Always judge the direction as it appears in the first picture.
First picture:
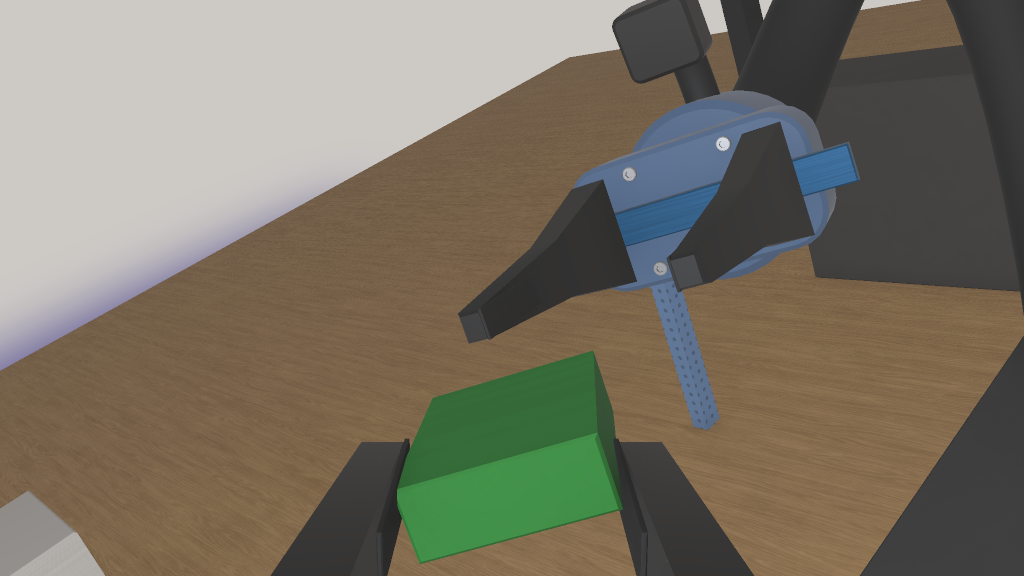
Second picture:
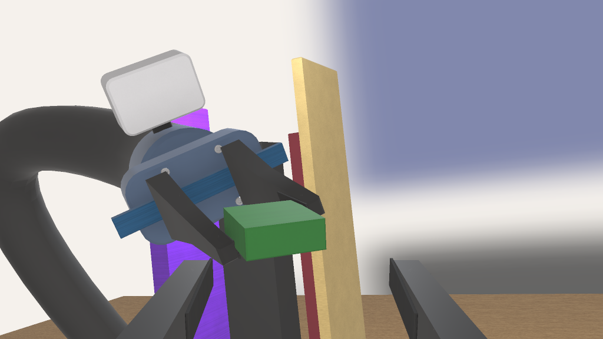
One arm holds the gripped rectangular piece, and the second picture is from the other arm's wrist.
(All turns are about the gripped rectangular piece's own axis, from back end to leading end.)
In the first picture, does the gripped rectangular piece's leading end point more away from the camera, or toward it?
Away
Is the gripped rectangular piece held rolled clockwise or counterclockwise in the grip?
Counterclockwise
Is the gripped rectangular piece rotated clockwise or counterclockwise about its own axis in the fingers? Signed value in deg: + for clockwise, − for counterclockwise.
-19
